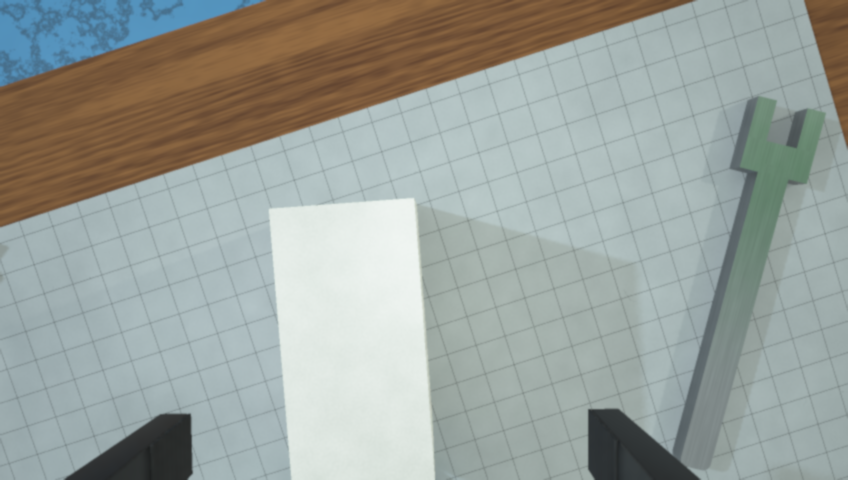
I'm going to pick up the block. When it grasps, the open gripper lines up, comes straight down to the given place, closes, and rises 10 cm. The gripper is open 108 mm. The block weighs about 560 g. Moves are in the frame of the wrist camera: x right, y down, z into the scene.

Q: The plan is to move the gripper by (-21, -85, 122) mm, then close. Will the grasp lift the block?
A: No

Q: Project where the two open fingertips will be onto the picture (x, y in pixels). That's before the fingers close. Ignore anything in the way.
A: (255, 180) and (472, 178)

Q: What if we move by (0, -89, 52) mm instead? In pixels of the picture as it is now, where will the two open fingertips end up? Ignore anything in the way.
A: (252, 150) and (545, 146)

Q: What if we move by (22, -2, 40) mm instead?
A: (304, 393) and (615, 389)

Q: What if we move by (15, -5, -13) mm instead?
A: (228, 444) and (662, 439)
